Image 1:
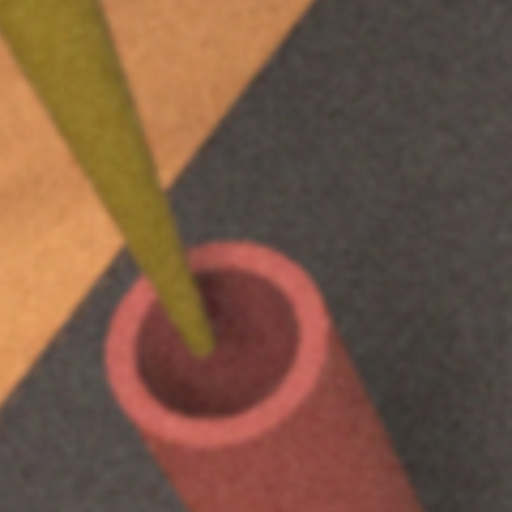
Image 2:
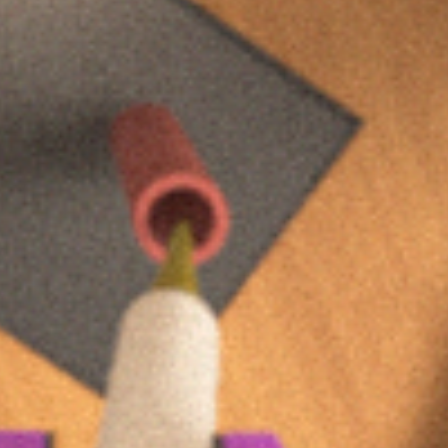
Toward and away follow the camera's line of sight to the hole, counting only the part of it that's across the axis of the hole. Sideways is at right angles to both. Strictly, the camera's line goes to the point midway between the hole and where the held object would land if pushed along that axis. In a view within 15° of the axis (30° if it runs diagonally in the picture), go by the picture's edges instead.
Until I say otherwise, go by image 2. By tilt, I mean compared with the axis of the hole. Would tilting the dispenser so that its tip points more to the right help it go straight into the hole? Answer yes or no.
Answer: no

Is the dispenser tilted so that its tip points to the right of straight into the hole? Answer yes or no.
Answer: yes

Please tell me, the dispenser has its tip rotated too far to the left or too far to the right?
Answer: Too far to the right.

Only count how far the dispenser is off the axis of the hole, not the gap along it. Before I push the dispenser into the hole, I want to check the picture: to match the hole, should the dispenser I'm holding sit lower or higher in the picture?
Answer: higher

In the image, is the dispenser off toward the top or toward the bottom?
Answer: Bottom

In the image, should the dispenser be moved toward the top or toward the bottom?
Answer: Top
